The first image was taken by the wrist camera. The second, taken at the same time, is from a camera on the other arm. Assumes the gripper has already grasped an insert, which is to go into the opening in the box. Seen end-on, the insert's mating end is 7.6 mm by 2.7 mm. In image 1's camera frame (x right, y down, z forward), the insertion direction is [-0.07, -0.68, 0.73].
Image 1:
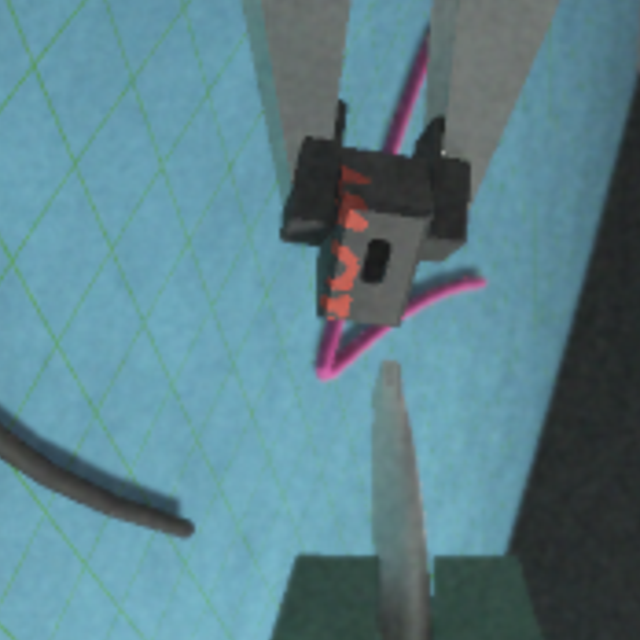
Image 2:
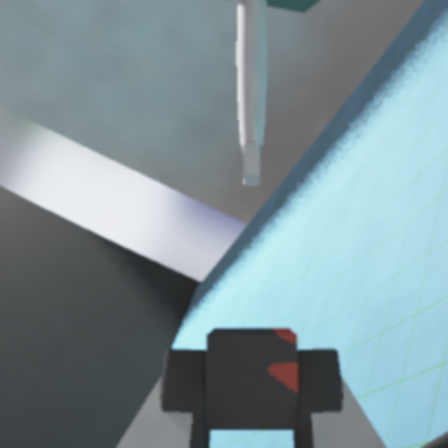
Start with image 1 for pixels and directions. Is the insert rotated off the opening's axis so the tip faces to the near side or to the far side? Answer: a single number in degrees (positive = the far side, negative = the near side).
0
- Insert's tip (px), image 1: (385, 378)
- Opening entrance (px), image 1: (375, 261)
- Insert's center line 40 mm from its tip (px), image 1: (405, 623)
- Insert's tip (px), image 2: (251, 180)
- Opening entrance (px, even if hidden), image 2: (251, 331)
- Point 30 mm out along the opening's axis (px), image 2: (251, 160)
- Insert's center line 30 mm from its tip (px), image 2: (252, 29)
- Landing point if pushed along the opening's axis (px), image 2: (251, 331)
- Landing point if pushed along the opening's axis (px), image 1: (375, 261)
